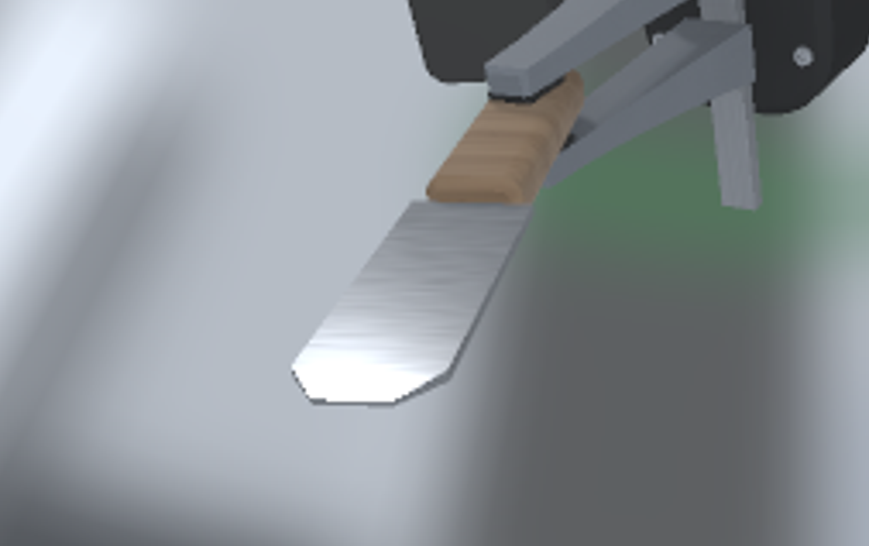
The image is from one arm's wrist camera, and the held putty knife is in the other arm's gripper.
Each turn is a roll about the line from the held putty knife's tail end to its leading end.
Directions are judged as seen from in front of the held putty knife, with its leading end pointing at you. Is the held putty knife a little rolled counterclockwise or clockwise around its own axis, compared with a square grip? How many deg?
4.5° clockwise
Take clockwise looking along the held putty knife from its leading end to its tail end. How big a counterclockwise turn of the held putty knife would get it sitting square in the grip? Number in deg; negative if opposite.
4.5
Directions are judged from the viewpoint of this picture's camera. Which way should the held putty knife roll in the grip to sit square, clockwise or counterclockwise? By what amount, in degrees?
4.5° counterclockwise
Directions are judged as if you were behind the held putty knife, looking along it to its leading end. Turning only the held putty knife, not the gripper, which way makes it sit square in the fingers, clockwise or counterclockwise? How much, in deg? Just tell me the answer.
4.5° clockwise
